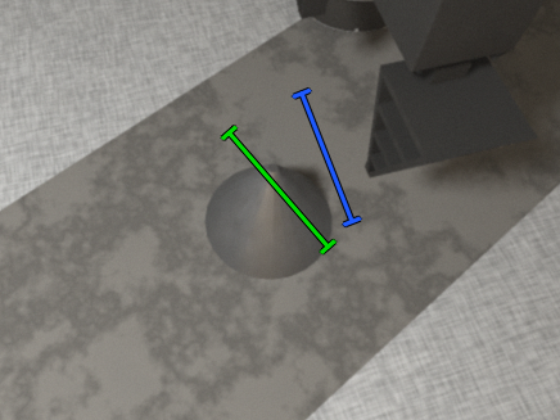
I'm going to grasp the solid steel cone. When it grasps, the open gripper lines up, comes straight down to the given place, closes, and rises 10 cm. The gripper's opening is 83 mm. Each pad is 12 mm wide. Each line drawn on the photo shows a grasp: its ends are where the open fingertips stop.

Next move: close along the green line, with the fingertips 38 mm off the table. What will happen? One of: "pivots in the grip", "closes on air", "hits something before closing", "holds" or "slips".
slips
